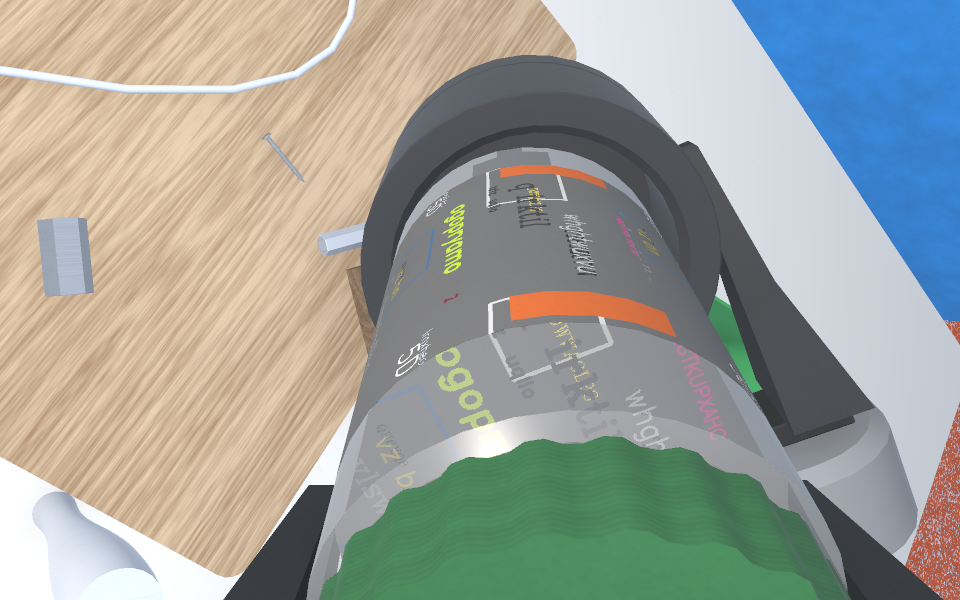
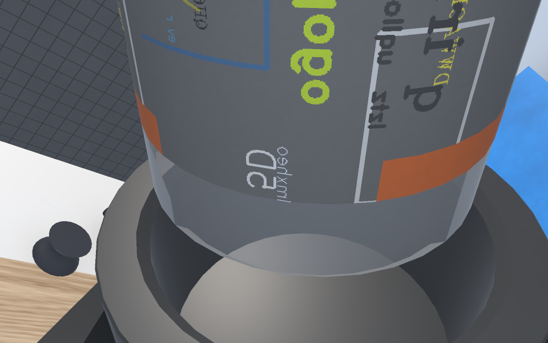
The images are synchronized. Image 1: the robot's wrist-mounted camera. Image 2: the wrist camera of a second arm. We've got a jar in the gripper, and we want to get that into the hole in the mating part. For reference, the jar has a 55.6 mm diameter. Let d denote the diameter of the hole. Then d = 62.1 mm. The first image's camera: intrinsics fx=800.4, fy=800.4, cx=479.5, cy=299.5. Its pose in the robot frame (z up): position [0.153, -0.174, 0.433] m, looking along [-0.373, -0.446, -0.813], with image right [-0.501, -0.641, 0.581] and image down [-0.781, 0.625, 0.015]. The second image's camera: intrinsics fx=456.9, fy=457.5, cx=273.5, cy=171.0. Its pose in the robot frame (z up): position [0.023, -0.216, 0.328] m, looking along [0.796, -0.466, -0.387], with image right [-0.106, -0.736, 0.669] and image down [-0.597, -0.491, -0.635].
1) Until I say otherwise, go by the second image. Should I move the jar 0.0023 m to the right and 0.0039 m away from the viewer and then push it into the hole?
No. That move goes the wrong way. Move the jar 0.0023 m to the right and 0.0039 m toward the viewer. Then guide it straight in.
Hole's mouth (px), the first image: (540, 274)
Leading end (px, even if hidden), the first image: (527, 275)
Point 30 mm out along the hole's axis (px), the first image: (550, 337)
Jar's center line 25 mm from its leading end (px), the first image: (534, 329)
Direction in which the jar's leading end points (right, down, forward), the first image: [0.00, -0.42, 0.91]
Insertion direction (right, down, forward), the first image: [0.00, -0.42, 0.91]
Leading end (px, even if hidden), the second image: (310, 165)
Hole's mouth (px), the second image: (319, 211)
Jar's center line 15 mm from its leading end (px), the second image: (314, 90)
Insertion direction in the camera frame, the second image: [0.00, 0.80, 0.59]
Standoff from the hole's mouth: 0.0074 m
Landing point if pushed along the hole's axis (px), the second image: (308, 197)
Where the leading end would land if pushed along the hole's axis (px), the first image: (525, 261)
